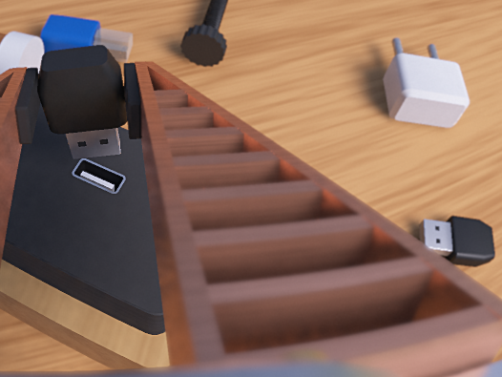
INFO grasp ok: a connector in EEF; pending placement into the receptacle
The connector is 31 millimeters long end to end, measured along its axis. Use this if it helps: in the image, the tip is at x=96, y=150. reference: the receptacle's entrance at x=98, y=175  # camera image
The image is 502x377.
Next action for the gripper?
Swing the connector's top 6° right and 4° toward the camera, pivoting on its tip. Roll it 30° clockwise, as seen from its top. Then guide it straight in.
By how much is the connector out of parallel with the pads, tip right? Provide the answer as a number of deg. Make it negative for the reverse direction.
+6
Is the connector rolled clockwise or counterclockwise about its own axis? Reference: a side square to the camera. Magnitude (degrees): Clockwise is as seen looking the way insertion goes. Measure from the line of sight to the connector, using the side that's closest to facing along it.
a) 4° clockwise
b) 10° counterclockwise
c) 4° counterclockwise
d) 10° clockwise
d
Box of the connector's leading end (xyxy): [72, 140, 120, 159]
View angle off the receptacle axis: 32°
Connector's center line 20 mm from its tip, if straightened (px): x=92, y=98
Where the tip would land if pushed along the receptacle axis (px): x=98, y=175
